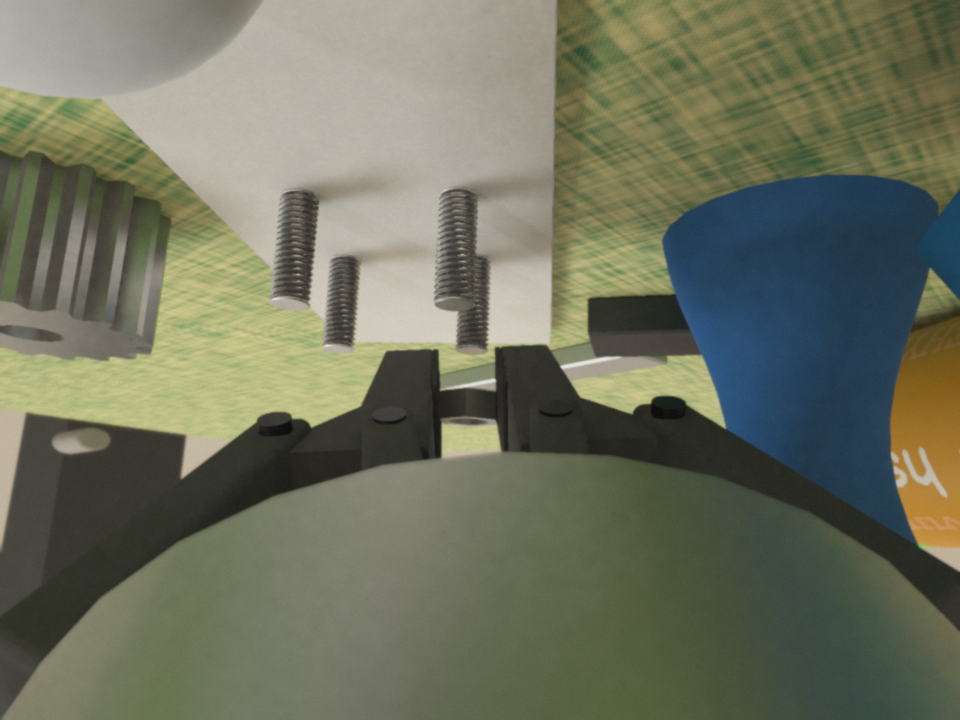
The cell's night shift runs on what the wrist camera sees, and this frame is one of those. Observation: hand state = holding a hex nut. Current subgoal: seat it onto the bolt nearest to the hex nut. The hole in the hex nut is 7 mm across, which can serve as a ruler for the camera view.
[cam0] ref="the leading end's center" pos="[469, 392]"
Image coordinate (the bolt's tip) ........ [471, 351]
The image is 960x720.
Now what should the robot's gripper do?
It's lined up and straight, so guide it straight on.
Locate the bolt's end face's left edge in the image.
[455, 350]
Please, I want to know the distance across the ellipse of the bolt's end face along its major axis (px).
33 px
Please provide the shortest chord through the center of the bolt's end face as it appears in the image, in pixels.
8 px
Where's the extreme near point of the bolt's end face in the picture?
[471, 347]
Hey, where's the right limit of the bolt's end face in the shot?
[488, 351]
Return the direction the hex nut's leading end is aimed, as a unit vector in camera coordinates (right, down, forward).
[0.03, -0.97, 0.23]
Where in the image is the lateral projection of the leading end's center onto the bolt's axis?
[470, 392]
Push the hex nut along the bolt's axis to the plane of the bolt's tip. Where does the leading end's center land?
[471, 351]
